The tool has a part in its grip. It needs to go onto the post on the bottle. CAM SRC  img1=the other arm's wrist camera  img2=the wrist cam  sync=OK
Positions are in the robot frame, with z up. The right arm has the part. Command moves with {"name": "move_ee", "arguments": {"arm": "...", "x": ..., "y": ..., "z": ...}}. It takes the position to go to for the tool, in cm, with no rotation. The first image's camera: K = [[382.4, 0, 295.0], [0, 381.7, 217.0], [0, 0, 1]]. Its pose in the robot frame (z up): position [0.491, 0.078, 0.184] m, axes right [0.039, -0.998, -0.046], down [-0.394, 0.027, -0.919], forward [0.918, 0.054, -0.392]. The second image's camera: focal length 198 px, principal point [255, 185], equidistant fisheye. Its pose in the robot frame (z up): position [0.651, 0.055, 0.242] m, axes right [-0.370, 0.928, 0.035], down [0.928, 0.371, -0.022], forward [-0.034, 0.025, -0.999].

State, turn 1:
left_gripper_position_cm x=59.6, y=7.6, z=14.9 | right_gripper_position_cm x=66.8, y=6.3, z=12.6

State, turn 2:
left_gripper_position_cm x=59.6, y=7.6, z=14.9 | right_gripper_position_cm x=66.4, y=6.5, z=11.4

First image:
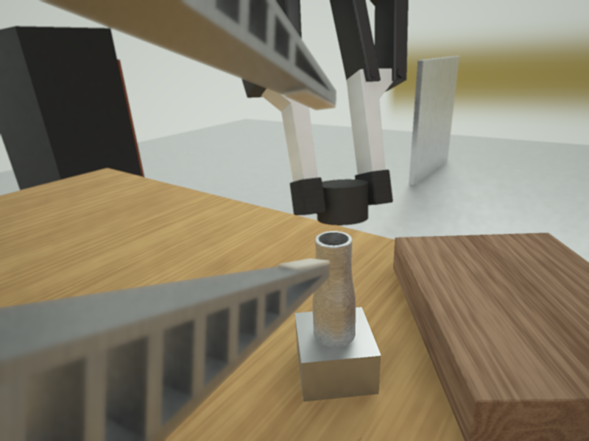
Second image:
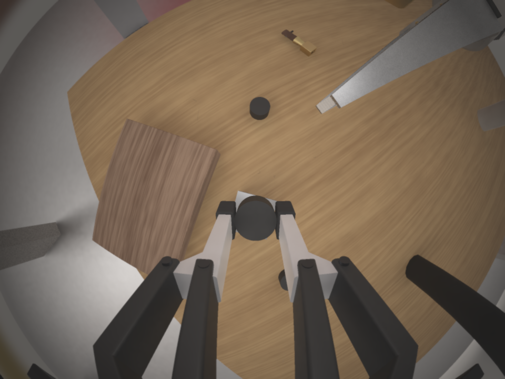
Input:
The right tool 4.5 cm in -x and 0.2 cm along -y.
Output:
{"name": "move_ee", "arguments": {"arm": "right", "x": 61.9, "y": 6.3, "z": 11.4}}
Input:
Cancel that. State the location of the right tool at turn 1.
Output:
x=66.8, y=6.3, z=12.6
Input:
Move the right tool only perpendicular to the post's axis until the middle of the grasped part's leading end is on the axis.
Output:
{"name": "move_ee", "arguments": {"arm": "right", "x": 67.5, "y": 6.9, "z": 11.4}}
